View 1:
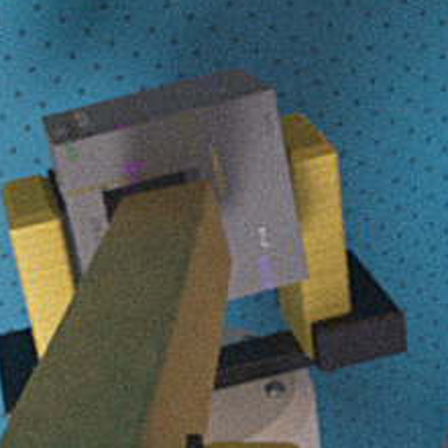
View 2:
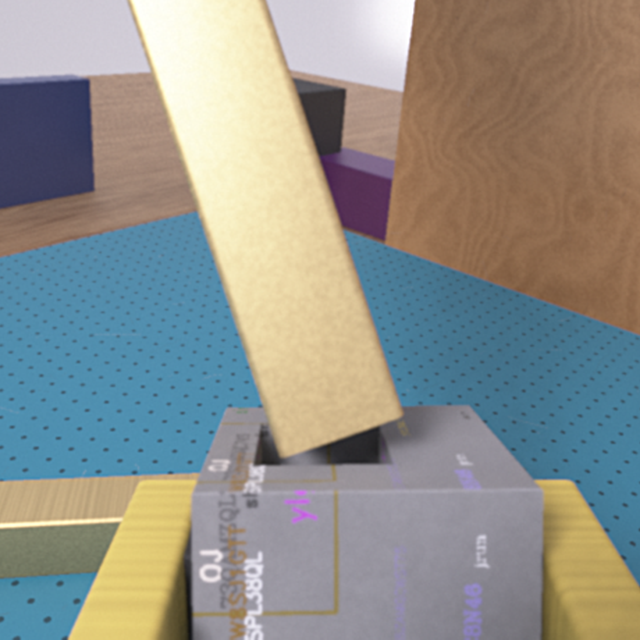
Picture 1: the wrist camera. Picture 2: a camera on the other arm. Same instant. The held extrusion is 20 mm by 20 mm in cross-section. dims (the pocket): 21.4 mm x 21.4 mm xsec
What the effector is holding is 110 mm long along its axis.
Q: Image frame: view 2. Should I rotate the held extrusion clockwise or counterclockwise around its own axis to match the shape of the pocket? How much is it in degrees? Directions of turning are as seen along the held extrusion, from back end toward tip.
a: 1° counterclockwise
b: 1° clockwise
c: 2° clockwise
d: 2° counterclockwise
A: c
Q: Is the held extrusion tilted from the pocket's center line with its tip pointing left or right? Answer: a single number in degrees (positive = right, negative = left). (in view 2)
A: +18
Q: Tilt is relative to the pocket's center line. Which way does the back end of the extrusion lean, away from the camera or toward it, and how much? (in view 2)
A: Away from the camera, 3 degrees.
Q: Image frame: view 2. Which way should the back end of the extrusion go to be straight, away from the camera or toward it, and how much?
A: Toward the camera, 3 degrees.
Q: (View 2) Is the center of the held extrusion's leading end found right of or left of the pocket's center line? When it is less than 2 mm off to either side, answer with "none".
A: Right
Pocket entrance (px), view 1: x=159, y=225
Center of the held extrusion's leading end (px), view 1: x=176, y=232
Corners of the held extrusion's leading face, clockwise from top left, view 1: x=119, y=197, x=211, y=178, x=233, y=267, x=143, y=283
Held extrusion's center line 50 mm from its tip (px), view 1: x=145, y=329
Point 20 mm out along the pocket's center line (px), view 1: x=180, y=256
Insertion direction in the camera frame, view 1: [-0.10, -0.23, 0.97]
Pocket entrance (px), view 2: x=321, y=443
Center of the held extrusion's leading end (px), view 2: x=337, y=422
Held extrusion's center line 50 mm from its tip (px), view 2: x=241, y=133
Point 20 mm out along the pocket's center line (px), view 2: x=321, y=323
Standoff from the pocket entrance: 4 mm
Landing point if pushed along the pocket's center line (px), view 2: x=337, y=445
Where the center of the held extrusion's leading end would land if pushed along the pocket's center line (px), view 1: x=172, y=226
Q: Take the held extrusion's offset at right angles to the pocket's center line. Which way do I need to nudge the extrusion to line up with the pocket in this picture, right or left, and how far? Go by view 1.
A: Left, 3 mm
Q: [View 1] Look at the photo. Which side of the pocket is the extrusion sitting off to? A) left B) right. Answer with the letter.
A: B
